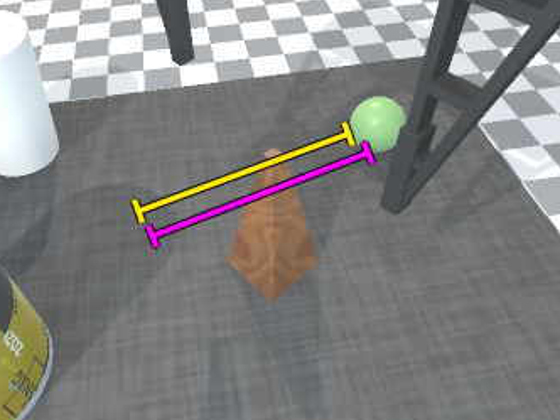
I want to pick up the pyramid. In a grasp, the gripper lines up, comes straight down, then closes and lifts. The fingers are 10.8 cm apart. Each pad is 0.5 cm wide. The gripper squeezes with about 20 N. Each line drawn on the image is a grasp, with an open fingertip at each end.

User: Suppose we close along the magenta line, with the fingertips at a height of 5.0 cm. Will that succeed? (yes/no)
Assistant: yes
